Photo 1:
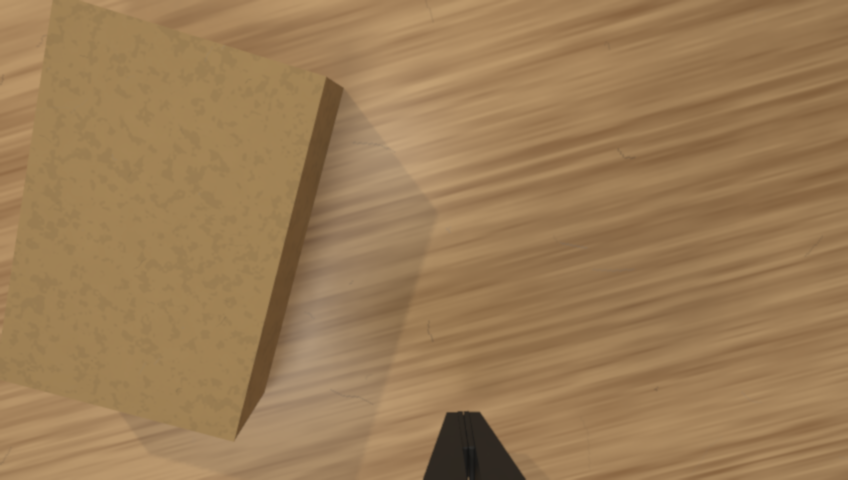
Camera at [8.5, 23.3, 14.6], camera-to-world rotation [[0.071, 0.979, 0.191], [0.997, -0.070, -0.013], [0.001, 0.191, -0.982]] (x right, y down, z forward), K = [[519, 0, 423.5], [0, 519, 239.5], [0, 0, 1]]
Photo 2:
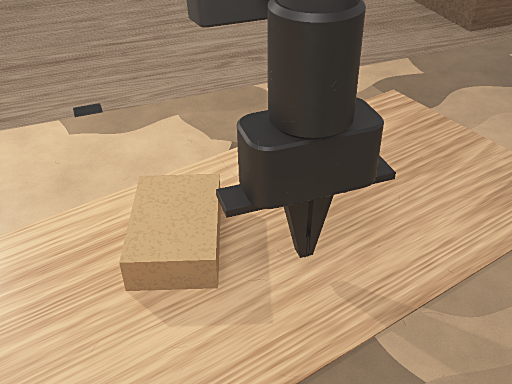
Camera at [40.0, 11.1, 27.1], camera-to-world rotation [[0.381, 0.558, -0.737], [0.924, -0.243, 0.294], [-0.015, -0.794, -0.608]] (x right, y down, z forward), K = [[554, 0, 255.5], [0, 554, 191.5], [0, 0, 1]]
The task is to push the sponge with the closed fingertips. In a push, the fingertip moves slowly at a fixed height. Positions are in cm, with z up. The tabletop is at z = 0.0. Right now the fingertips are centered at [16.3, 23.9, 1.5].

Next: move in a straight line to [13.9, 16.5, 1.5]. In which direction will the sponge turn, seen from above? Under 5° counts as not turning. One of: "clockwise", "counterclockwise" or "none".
clockwise
